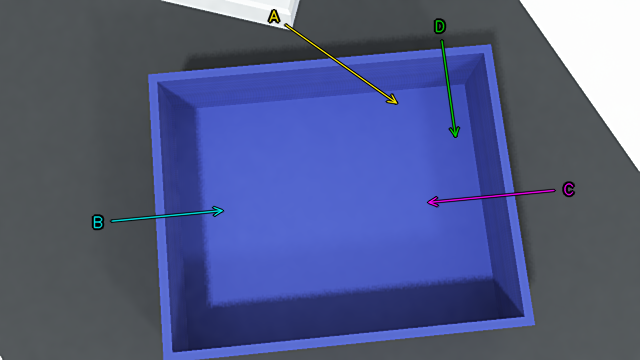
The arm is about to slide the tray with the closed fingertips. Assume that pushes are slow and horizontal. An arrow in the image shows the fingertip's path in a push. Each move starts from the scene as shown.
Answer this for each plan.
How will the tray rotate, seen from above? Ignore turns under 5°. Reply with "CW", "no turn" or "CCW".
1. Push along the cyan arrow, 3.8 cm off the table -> no turn
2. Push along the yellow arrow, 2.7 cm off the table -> CW
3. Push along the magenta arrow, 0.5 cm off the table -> no turn
